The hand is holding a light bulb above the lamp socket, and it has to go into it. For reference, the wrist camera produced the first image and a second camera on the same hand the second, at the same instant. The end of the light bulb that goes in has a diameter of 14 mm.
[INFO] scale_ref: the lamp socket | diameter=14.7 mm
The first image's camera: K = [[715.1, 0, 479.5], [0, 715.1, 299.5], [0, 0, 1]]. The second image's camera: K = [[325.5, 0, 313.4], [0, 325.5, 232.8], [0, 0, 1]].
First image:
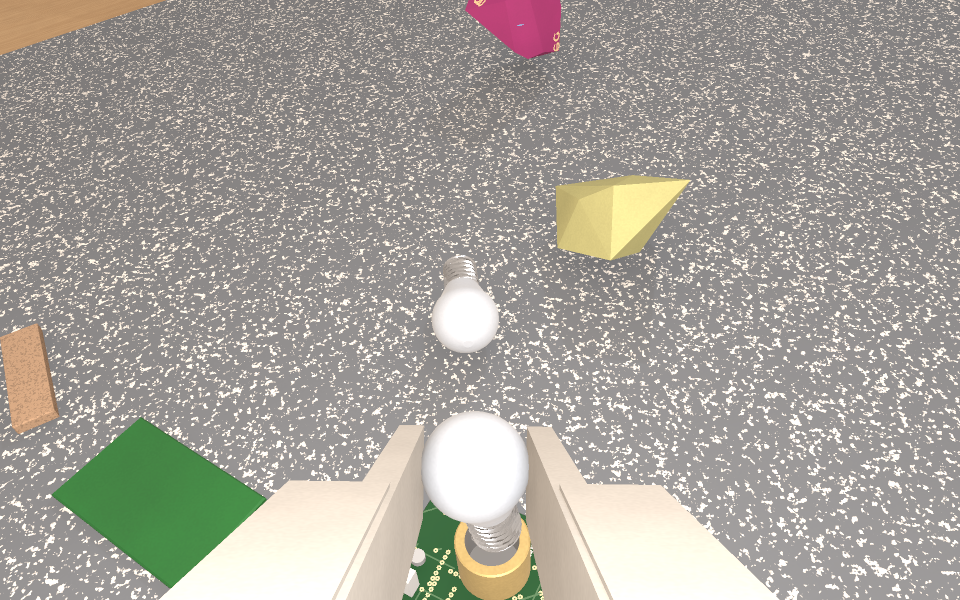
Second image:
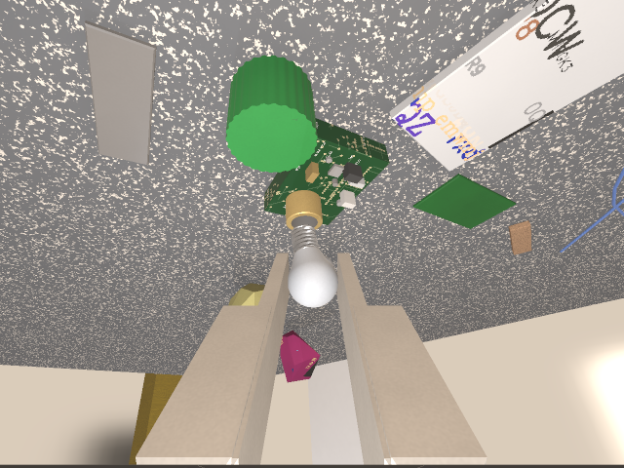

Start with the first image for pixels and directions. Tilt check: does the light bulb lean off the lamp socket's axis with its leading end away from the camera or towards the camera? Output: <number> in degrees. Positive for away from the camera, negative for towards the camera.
-1.0
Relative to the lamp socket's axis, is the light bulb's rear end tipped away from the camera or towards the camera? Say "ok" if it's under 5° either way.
ok
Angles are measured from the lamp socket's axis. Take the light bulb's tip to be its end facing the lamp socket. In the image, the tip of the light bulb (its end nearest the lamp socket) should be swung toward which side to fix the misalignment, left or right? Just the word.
left
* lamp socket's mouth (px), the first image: (492, 539)
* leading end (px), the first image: (496, 528)
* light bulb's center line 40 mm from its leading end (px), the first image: (466, 441)
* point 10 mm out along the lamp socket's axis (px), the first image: (490, 520)
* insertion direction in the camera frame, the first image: [0.06, 0.71, 0.70]
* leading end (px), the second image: (302, 231)
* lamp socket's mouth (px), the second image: (304, 223)
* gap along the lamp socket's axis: 4.7 mm
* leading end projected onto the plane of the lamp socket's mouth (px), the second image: (302, 223)
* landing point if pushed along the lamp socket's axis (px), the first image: (497, 537)
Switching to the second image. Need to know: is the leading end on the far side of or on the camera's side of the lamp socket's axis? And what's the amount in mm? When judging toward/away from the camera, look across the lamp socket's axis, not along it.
far side, 0.5 mm
